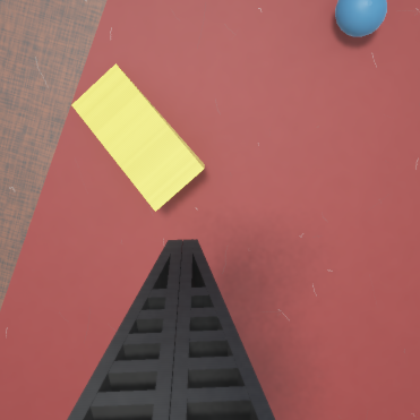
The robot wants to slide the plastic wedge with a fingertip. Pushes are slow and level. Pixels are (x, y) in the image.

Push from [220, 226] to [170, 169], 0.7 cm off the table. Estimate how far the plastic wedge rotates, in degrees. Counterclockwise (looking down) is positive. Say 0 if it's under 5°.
0
